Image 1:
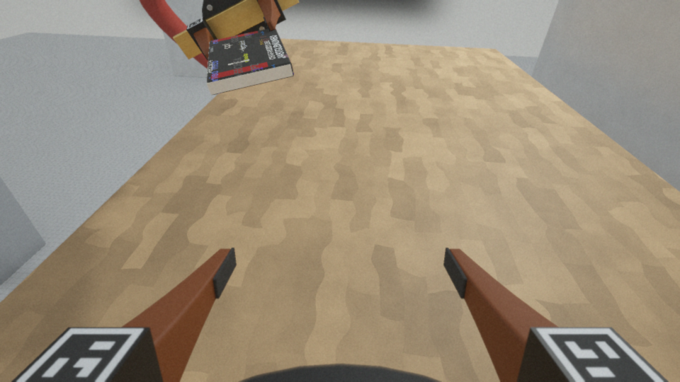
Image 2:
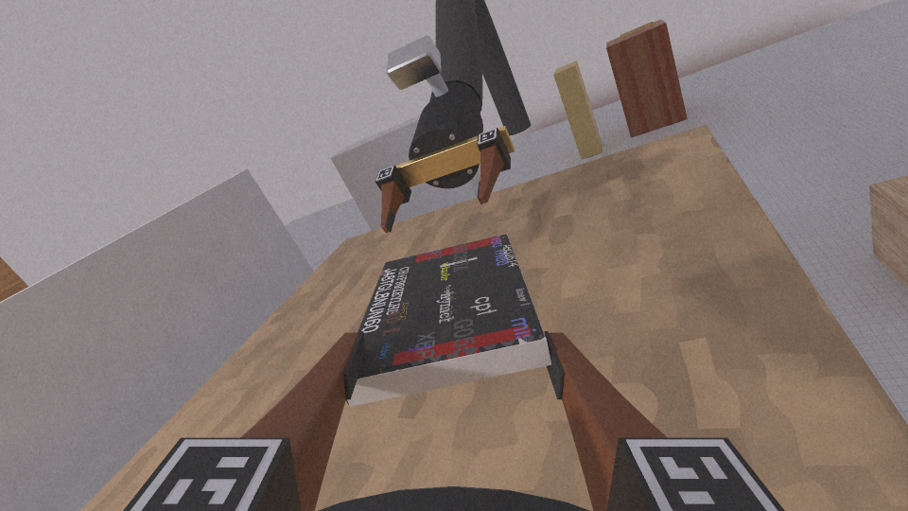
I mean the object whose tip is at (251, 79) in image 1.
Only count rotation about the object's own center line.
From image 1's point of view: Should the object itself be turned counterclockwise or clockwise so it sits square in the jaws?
Counterclockwise
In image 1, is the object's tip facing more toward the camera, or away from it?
Toward
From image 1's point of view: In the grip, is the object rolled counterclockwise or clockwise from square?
Clockwise
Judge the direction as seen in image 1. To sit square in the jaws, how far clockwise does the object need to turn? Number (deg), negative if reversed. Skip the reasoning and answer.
-14
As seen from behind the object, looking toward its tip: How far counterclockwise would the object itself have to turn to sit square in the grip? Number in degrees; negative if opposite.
-14
